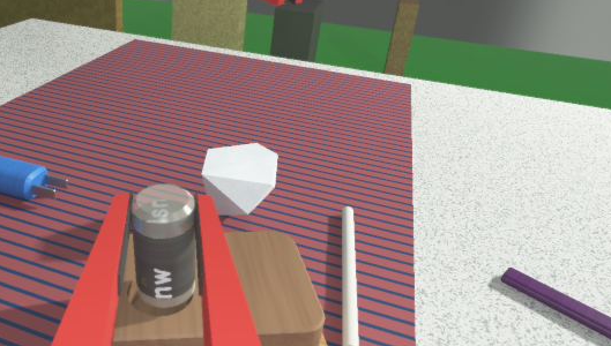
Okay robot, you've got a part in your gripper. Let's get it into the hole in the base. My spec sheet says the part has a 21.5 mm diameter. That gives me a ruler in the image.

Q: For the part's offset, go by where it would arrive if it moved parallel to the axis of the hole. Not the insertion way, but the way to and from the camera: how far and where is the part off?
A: 2.1 mm too close to the camera

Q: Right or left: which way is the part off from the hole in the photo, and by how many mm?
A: Right, 2.1 mm

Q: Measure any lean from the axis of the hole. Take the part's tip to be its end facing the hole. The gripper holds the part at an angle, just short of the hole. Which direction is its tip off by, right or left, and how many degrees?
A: Right, 3 degrees

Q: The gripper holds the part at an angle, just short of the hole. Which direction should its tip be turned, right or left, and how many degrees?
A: Left, 3 degrees

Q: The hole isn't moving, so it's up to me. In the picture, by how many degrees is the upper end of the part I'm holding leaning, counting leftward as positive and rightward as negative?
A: 3°

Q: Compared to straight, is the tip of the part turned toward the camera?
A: No

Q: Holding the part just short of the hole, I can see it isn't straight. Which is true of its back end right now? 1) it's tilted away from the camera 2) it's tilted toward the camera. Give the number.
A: 2
